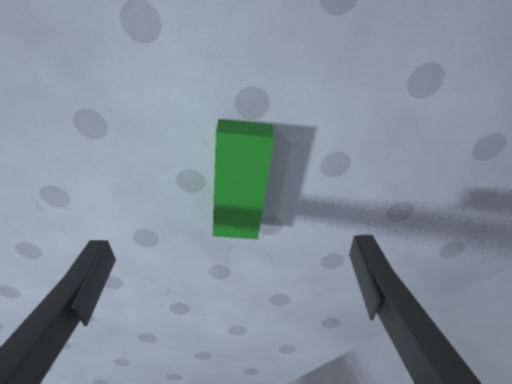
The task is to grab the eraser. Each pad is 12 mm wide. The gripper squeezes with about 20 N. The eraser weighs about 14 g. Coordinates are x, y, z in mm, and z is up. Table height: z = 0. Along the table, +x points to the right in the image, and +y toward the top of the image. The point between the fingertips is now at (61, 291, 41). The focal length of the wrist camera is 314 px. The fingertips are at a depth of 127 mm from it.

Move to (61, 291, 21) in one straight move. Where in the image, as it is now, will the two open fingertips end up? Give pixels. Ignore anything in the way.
(127, 217) and (340, 212)

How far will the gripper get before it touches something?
All the way

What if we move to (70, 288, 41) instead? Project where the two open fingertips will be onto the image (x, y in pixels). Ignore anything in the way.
(136, 254) and (371, 249)
